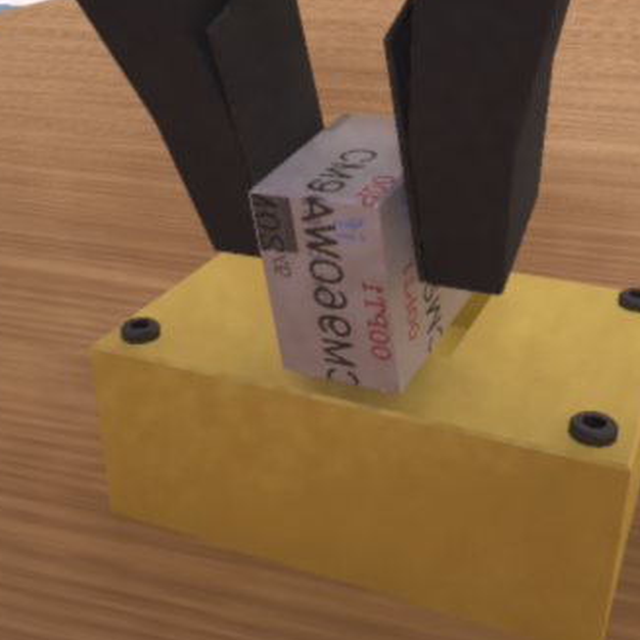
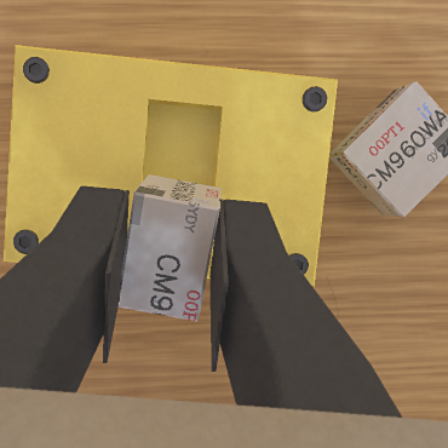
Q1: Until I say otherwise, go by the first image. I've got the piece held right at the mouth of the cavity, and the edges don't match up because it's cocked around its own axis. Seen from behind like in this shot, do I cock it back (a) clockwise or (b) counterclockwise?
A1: b
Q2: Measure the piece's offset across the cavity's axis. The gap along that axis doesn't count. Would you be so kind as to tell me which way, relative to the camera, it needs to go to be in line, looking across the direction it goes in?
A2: Away from the camera
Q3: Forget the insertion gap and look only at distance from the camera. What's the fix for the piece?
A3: Move it away from the camera.
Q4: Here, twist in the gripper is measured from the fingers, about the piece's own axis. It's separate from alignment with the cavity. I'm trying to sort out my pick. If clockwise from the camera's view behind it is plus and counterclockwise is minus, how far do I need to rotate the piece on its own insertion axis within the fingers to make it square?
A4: -5°
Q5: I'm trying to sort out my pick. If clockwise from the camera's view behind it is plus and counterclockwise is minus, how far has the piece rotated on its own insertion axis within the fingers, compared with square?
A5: 5°
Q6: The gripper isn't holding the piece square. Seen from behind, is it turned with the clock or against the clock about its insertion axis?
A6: It's turned with the clock.
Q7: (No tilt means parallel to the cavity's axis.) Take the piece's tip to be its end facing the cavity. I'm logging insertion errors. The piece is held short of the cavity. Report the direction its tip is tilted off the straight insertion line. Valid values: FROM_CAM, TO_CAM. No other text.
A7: FROM_CAM
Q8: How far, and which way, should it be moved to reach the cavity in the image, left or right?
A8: 6 mm right
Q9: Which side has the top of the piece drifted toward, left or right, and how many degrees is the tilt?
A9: Left, 7°
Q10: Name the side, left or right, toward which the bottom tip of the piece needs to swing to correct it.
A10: left
